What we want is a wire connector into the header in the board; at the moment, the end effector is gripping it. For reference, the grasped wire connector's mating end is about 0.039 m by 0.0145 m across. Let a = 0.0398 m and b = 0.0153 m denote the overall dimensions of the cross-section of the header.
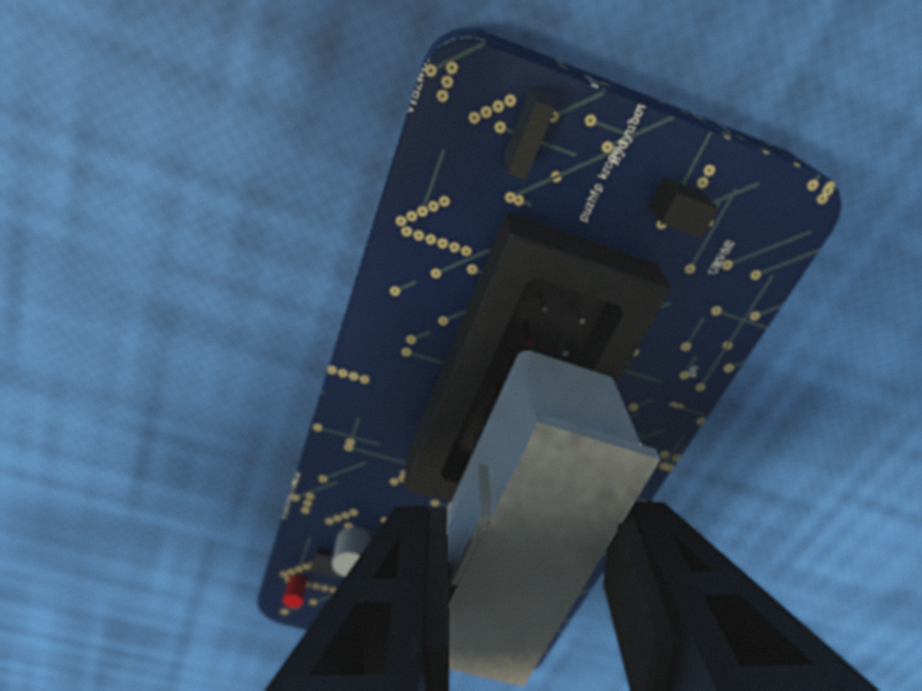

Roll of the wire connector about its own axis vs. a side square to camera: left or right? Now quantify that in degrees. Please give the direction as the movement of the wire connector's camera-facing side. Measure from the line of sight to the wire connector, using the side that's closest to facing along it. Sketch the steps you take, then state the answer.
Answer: Across its leading end, its midline runs from (470, 458) to (560, 484)
Square to the camera, that would run from (468, 478) to (564, 465)
So it's rolled about 29° right
=> Right, 29°
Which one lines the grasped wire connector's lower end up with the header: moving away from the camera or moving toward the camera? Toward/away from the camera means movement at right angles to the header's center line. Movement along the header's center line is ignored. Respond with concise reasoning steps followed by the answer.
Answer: Leading end at (516, 471), header at (525, 399)
Gap along the axis ≈ 9.6 mm
Pushed straight in, it lands at (512, 431)
Its miss has a component of 30.4 px away from the camera
Scale that way ≈ 5.08 px/mm
Offset = 30.4 / 5.08 = 6.0 mm
=> Toward
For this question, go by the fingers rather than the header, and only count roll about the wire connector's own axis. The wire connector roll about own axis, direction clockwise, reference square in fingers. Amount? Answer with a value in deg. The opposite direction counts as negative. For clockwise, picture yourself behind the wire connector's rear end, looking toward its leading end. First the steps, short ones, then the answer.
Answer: Across its leading end, its midline runs from (470, 458) to (560, 484)
Square in the fingers, that would run from (467, 472) to (565, 470)
So it's rolled about 21° clockwise
=> 21
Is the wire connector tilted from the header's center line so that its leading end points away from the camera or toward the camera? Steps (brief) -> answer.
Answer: Leading end at (516, 471)
10 mm back along its center line: (522, 516)
If it were straight, that would be at (521, 520)
The difference has a component of 3.7 px toward the camera
At about 5.35 px/mm, that's 3.7 / 5.35 = 0.7 mm
Its rear end leans asin(0.7 / 10) = 4° that way, so its leading end points away from the camera
=> Away
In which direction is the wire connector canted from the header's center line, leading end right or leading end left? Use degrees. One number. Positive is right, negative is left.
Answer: -1
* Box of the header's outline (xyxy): [438, 275, 627, 500]
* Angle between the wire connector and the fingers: 1°
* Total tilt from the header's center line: 4°
